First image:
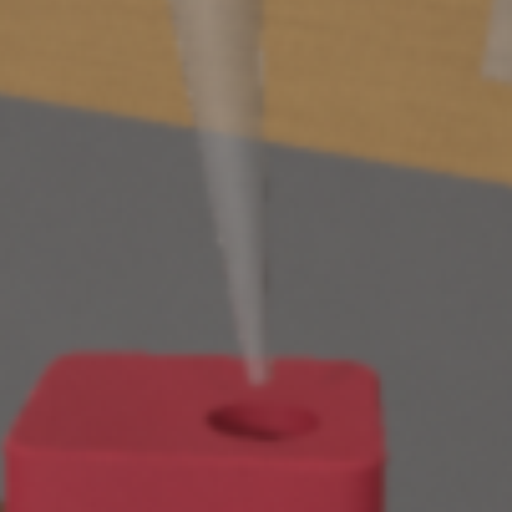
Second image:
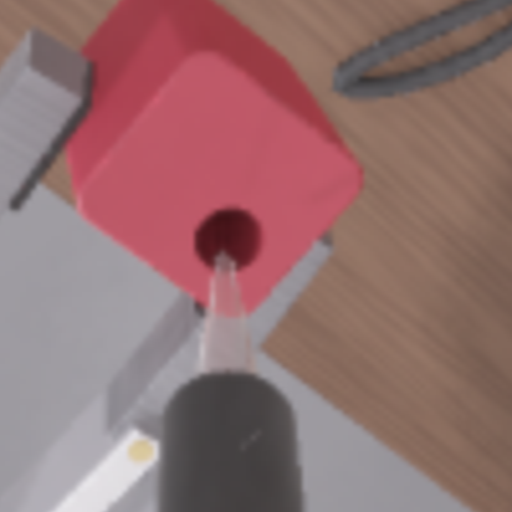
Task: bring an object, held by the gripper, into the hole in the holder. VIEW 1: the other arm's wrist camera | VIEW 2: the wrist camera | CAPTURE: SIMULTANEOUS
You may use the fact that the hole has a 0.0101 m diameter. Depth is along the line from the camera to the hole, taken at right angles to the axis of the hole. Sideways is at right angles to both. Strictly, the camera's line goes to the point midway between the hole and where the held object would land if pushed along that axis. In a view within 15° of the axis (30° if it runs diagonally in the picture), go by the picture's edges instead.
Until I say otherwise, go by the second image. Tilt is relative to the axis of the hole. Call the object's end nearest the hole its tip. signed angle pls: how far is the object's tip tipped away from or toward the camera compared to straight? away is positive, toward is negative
+3°
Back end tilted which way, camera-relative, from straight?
Toward the camera.
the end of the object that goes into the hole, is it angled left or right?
right
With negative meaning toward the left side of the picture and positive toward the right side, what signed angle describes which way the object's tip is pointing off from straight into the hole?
+8°
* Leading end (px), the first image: (259,379)
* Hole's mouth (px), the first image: (262,420)
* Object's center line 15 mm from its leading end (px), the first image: (239,212)
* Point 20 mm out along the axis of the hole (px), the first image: (266,195)
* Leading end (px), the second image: (224,260)
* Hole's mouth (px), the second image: (228,240)
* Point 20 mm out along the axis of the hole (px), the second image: (254,300)
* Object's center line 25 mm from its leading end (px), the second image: (226,340)
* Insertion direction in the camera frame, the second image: [-0.12, -0.43, 0.89]
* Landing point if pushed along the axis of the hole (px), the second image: (219,248)
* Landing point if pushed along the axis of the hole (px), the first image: (258,426)
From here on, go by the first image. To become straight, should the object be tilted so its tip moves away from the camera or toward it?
It should be tilted so its tip moves toward the camera.
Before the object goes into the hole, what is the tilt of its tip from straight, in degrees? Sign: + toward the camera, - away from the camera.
-5°
